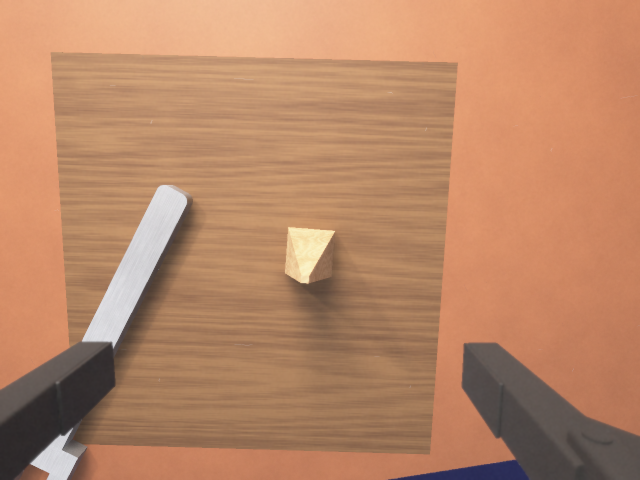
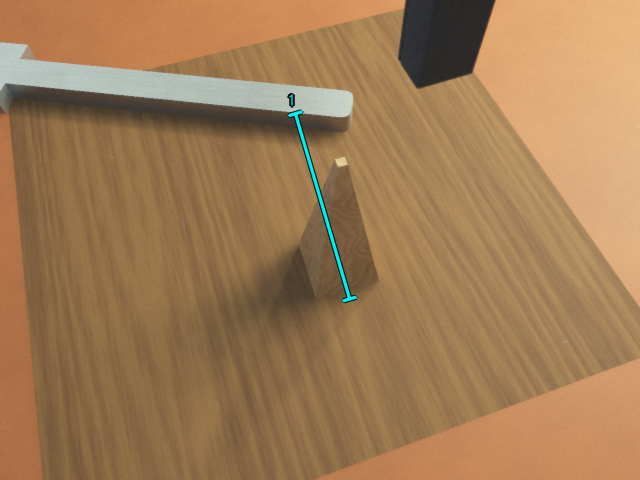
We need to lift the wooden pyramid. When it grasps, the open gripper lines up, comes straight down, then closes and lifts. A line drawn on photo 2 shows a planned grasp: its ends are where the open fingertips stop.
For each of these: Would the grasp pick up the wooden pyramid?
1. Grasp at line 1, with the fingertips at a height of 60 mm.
Yes.
